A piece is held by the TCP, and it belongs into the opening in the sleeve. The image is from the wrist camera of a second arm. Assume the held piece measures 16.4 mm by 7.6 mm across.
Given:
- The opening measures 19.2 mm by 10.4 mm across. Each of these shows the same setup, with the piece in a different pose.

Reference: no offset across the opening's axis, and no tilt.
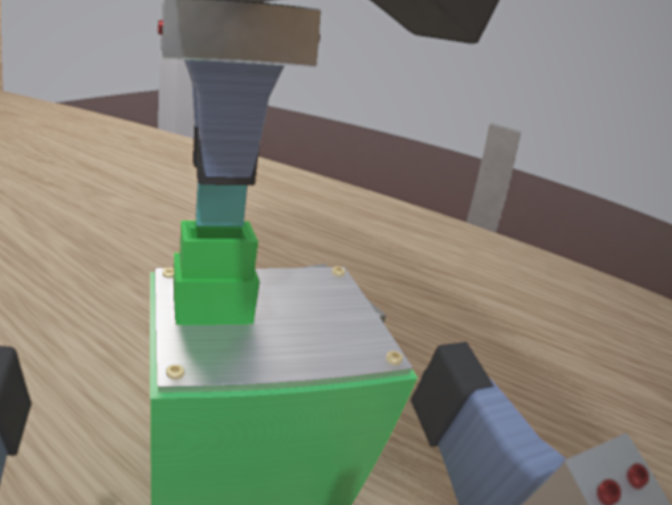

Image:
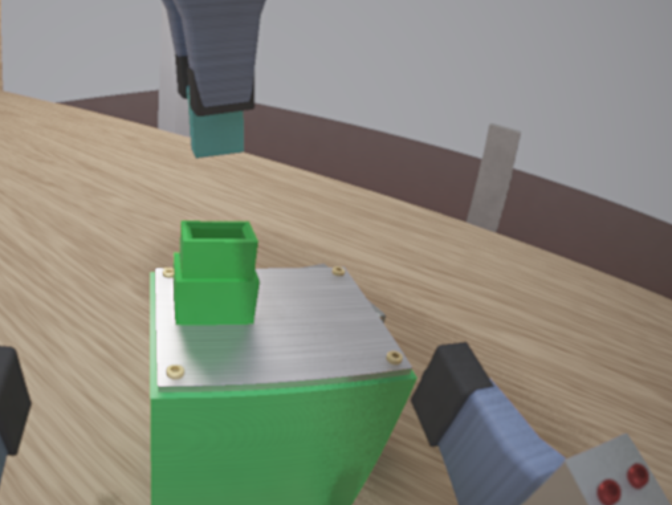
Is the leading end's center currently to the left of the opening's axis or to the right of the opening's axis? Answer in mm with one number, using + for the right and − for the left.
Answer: -2.5

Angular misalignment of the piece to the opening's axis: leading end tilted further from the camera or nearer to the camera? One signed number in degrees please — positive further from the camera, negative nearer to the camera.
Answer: 10

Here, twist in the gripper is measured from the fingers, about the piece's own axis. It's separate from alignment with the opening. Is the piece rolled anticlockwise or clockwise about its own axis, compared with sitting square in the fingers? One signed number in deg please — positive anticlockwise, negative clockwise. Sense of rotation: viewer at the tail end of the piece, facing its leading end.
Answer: -4

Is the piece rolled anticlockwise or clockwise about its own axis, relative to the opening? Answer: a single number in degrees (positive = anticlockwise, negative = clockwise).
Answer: 6

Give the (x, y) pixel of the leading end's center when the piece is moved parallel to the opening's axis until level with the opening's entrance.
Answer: (211, 228)

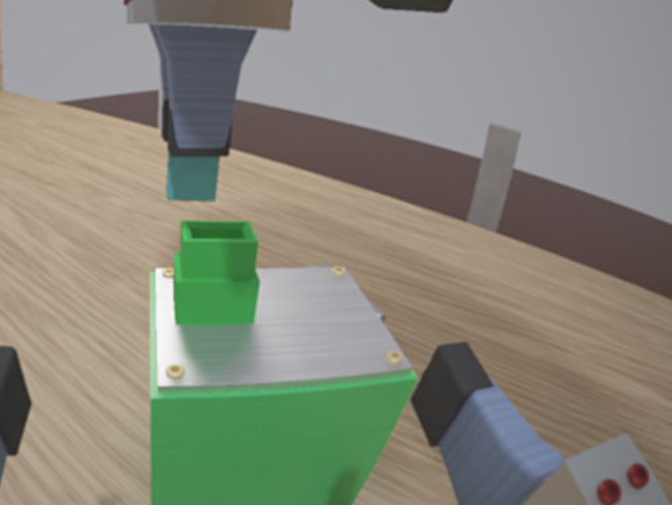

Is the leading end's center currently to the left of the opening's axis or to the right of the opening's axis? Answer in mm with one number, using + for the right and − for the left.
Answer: -10.5

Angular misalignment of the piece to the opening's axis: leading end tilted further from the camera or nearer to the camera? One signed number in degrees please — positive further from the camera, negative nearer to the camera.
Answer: 0

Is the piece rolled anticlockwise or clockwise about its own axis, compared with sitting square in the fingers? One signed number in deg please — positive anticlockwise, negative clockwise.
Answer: -4

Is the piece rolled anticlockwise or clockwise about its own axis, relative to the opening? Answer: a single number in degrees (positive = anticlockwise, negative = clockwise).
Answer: 1

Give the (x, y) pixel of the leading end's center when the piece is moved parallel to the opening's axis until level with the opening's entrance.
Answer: (188, 231)

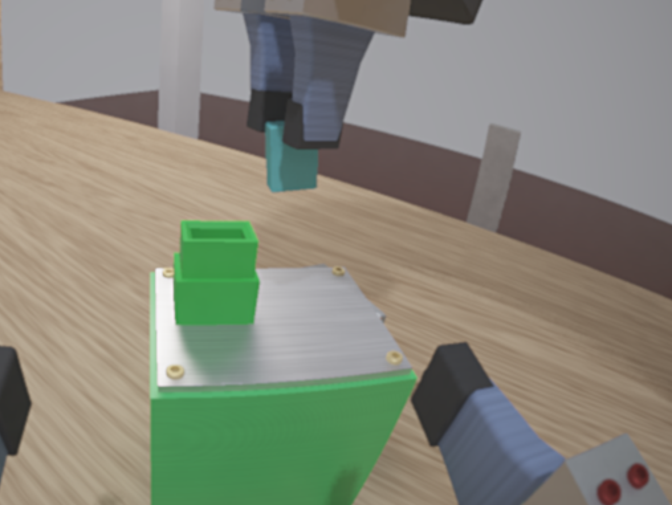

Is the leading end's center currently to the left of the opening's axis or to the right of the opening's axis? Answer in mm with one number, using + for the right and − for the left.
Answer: 24.0

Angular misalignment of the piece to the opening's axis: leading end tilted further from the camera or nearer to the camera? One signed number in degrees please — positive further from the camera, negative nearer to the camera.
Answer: 2

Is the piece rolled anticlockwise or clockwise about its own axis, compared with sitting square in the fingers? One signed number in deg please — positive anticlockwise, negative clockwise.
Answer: -22

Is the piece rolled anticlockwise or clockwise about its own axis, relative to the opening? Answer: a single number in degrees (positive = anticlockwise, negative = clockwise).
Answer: 0

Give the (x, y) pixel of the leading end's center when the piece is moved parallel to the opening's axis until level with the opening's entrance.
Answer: (285, 231)

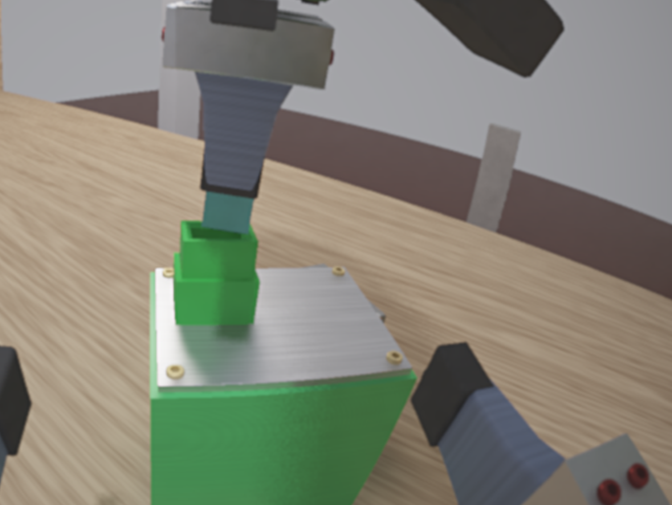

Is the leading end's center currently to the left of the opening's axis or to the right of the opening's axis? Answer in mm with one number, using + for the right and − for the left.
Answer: 2.4

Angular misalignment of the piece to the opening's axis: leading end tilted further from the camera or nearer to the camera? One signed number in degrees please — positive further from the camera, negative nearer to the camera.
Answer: 6

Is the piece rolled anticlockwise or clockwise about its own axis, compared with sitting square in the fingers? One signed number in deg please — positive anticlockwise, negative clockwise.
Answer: 0

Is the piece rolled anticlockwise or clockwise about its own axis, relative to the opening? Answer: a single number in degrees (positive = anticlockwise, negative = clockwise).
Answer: -14

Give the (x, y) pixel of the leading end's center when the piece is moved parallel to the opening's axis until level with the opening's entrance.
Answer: (225, 231)

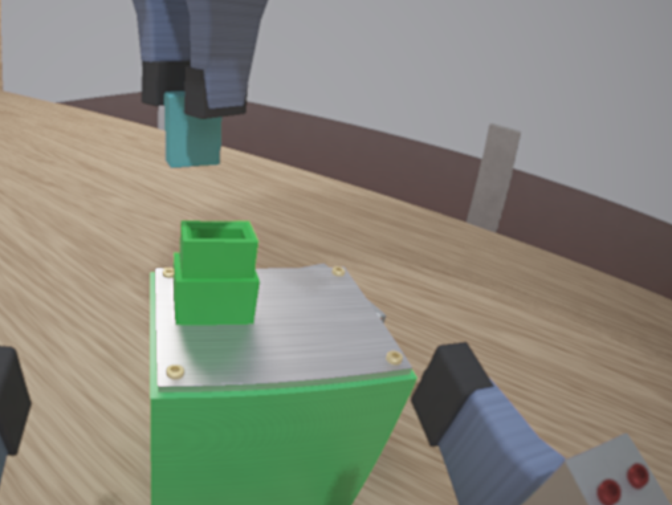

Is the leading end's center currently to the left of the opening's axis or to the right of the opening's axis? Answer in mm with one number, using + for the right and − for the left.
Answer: -10.1

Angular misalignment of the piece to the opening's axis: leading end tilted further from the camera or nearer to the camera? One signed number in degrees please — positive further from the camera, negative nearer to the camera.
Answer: 0

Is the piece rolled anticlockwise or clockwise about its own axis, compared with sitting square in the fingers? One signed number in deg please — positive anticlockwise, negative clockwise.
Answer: -26

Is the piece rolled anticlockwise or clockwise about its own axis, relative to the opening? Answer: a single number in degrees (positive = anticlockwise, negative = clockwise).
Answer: 10

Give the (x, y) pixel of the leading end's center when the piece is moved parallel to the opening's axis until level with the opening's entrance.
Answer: (188, 236)

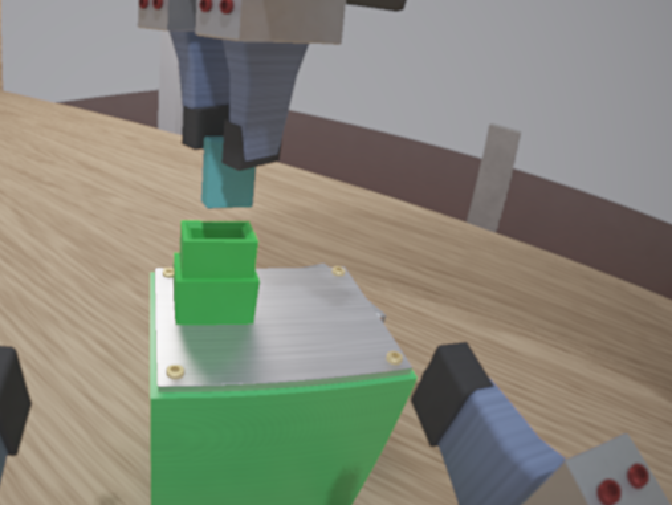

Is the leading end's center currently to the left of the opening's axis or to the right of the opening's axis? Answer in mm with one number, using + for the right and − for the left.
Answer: 2.2

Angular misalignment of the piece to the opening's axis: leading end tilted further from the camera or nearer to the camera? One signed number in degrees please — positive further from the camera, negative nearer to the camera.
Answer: -4

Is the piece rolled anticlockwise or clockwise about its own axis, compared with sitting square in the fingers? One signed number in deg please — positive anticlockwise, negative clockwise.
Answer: -25

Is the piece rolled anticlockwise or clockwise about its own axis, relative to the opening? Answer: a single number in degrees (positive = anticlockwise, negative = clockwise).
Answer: 8

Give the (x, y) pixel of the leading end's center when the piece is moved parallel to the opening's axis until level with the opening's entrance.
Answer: (224, 233)

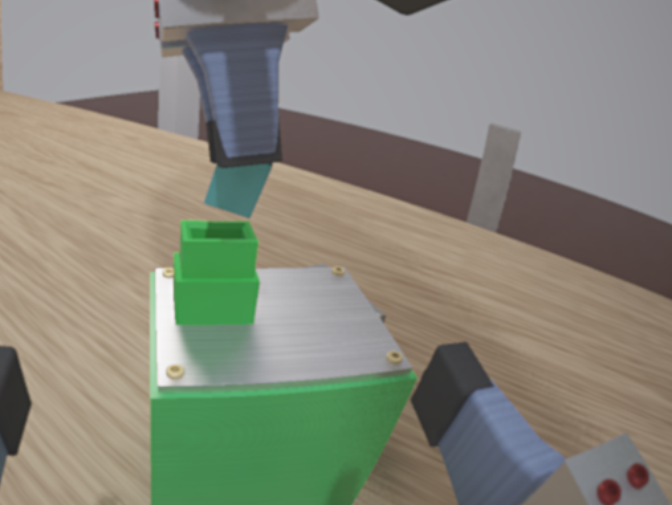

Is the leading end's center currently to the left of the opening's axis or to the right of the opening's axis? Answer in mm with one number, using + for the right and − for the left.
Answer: 2.6

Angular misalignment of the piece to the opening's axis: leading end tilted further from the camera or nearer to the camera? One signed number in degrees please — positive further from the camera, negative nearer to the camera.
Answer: 17

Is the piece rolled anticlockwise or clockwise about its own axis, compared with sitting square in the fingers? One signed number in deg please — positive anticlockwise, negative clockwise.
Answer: -9

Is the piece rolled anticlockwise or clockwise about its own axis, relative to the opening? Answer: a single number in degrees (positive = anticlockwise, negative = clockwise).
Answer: -15

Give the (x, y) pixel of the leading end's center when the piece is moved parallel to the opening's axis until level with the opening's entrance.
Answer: (225, 235)
